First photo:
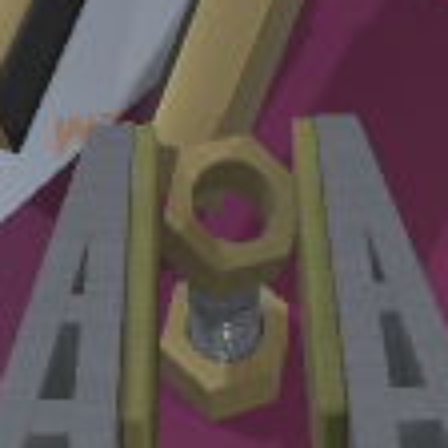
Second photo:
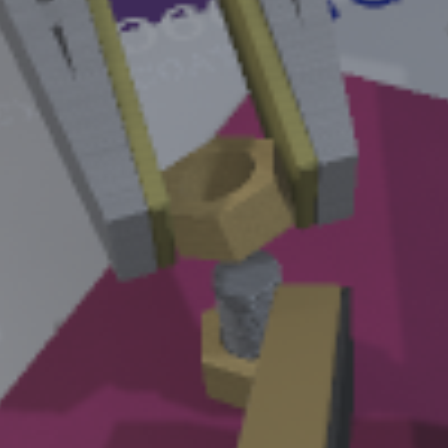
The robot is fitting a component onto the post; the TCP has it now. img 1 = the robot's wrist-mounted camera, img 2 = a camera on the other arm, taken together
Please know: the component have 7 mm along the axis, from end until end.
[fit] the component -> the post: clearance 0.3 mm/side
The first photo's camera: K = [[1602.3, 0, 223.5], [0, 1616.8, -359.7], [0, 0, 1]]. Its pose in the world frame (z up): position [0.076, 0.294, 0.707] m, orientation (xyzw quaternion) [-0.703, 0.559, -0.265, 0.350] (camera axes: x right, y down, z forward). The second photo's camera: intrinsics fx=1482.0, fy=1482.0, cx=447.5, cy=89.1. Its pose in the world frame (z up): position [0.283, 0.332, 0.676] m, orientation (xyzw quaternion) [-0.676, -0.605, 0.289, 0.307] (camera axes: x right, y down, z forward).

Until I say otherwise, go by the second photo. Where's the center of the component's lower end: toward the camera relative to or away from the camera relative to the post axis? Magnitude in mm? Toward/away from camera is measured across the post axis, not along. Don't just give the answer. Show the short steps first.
The second photo: lower end at x=237, y=221, post at x=245, y=270
The first photo: lower end at x=221, y=230, post at x=222, y=272
Let g be the gap along the axis, d the offset away from the second photo's camera, and s the offset to the right in the second photo
s ≈ 0.0 mm
In the second photo it looks 5.6 mm out along the axis: 0.69 g + 0.72 d = 5.6
In the first photo it looks 4.0 mm out along the axis: 0.51 g - 0.85 d + 0.13 s = 4.0
Solving: g = 8.0 mm, d = 0.1 mm
So: Away, 0.1 mm

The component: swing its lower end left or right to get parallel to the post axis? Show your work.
Lower end at x=237, y=221
10 mm back along its center line: x=206, y=153
If it were straight, that would be at x=227, y=154
The difference has a component of 20.3 px left
At about 9.47 px/mm, that's 20.3 / 9.47 = 2.1 mm
Its upper end leans asin(2.1 / 10) = 12° that way, so its lower end points right
So: Left

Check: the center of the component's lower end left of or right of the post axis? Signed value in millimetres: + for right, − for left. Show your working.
Lower end at x=237, y=221, post at x=245, y=270
Gap along the axis ≈ 8.0 mm
Pushed straight on, it lands at x=245, y=270
Its miss has a component of 0.1 px left
Scale that way ≈ 8.84 px/mm
Offset = 0.1 / 8.84 = 0.0 mm
So: 0.0

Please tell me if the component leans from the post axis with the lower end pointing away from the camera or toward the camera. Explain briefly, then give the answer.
If it were straight, the component would be seen about 46° from end-on
It's seen about 53° from end-on
Its upper end leans 53 - 46 = 7° away from the camera, so its lower end points toward the camera
So: Toward

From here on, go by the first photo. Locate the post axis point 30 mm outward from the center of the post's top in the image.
x=216, y=95

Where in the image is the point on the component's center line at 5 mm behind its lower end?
x=230, y=208

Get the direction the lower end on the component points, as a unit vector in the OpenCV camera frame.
[-0.18, 0.68, 0.71]

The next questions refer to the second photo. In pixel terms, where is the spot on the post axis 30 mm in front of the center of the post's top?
x=214, y=68

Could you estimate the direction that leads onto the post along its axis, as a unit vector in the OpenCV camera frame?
[0.02, 0.76, 0.64]

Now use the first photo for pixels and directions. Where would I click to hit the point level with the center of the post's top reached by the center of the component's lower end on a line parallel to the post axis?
x=222, y=273

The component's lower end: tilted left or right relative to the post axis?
Left
